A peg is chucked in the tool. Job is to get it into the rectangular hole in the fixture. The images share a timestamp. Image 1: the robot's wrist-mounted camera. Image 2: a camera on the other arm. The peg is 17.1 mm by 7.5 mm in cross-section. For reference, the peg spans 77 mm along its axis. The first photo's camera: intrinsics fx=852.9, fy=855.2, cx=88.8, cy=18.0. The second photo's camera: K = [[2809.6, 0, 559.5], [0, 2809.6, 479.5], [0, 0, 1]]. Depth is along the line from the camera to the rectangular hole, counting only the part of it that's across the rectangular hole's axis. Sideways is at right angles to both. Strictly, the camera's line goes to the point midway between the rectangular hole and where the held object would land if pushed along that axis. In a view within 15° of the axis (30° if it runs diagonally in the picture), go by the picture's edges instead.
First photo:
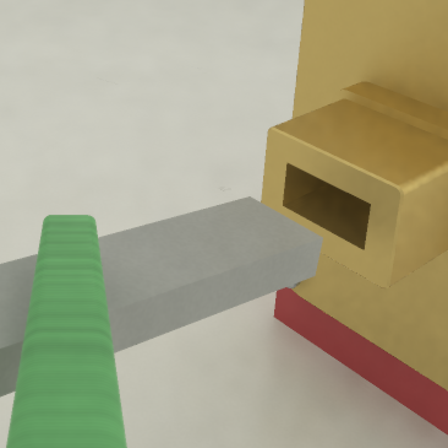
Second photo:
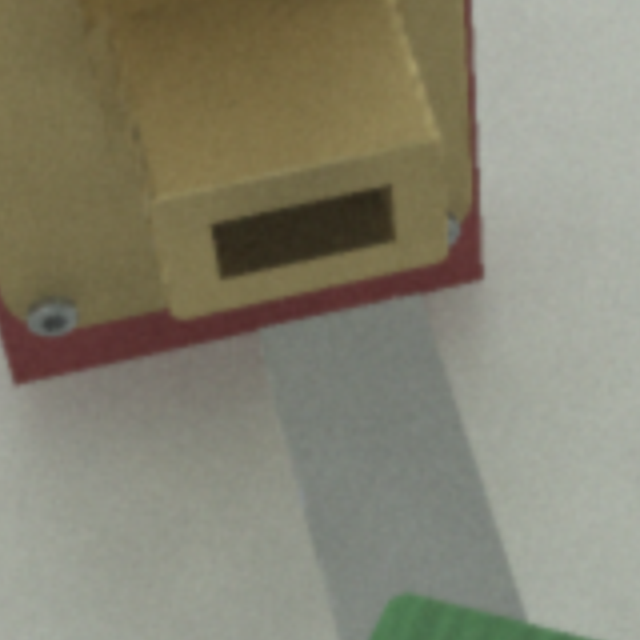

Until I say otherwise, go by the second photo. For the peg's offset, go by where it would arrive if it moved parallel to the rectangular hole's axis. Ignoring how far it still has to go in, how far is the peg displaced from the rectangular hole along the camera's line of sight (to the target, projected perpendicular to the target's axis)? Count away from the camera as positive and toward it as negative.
+1.1 mm

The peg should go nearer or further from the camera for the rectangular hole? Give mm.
Nearer, 1.1 mm.

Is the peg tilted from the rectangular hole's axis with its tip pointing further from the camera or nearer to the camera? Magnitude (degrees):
further, 8.0°
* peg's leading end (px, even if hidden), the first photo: (284, 233)
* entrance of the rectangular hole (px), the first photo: (324, 204)
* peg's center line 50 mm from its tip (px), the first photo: (66, 304)
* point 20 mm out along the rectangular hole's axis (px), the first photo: (254, 240)
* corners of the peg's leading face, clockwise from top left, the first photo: (254, 200), (321, 238), (315, 269), (249, 229)
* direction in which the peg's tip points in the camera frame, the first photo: [0.78, -0.05, 0.62]
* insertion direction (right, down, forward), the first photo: [0.79, -0.19, 0.59]
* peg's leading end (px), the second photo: (341, 331)
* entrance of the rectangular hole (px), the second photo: (305, 232)
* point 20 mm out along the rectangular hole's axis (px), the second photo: (348, 381)
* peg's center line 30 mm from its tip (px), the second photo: (405, 545)
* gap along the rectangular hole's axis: 12.8 mm
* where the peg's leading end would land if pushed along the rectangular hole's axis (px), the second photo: (314, 236)
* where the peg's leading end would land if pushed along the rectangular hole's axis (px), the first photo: (327, 211)

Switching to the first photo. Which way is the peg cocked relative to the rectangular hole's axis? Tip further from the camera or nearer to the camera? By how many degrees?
further, 5.4°
